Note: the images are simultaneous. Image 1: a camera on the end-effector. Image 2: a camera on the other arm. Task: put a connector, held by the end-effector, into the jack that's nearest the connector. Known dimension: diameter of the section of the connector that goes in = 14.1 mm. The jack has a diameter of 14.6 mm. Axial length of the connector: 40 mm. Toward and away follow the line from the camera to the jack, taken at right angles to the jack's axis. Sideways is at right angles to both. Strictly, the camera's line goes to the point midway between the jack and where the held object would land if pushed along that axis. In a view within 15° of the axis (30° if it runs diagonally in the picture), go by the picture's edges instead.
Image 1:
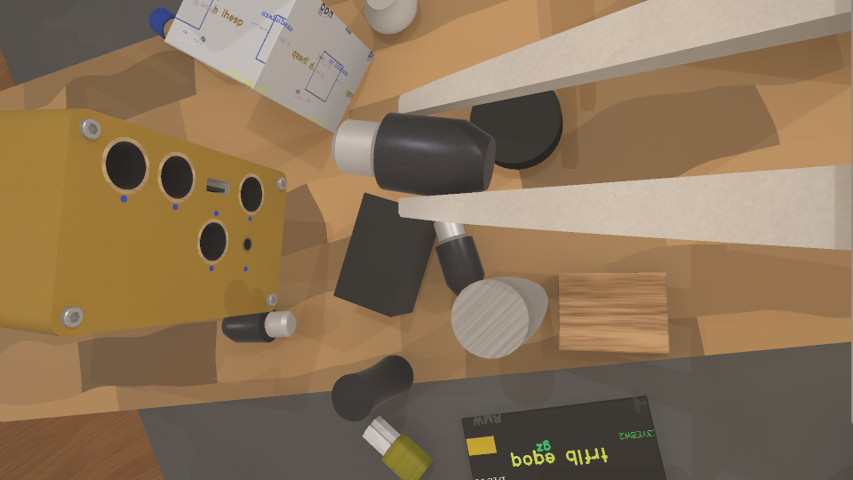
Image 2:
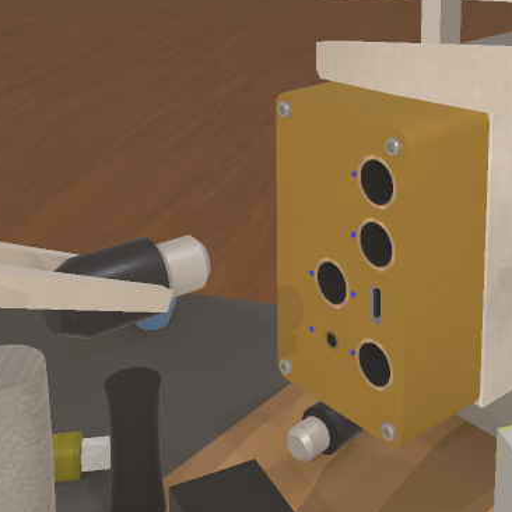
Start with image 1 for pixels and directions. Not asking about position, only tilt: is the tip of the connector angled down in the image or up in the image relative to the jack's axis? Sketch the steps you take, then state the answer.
Tip at (340, 145)
30 mm back along its center line: (448, 158)
If it were straight, that would be at (449, 145)
The difference has a component of 13.0 px down in the image
At about 4.08 px/mm, that's 13.0 / 4.08 = 3.2 mm
Its back end leans asin(3.2 / 30) = 6° that way, so its tip points up in the image
Answer: Up
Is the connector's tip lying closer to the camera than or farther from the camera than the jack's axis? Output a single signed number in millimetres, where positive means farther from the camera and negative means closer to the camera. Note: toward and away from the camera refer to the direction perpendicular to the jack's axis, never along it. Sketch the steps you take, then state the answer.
Image 1: tip at (340, 145), jack at (126, 165)
Image 2: tip at (201, 259), jack at (376, 182)
Let g be the gap along the axis, d the offset away from image 1's camera, and s the offset downward in image 1
s ≈ -6.3 mm
In image 1 it looks 49.9 mm out along the axis: 0.68 g + 0.73 d + 0.02 s = 49.9
In image 2 it looks 4.5 mm across the axis (down is positive): 0.96 d - 0.29 s = 4.5
Solving: g = 70.6 mm, d = 2.8 mm
Answer: 2.8
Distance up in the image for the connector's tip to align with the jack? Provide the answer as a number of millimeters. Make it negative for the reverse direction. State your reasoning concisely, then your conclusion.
Tip at (340, 145), jack at (126, 165)
Gap along the axis ≈ 70.4 mm
Pushed straight in, it lands at (132, 144)
Its miss has a component of 20.9 px up in the image
Scale that way ≈ 3.33 px/mm
Offset = 20.9 / 3.33 = 6.3 mm
Answer: -6.3
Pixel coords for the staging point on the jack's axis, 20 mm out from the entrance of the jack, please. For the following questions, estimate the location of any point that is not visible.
(179, 166)
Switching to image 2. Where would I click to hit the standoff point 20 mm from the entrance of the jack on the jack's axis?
(328, 198)
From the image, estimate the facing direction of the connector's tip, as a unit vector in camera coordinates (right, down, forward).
[0.80, -0.13, 0.59]
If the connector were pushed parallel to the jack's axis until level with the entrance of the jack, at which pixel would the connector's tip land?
(391, 192)
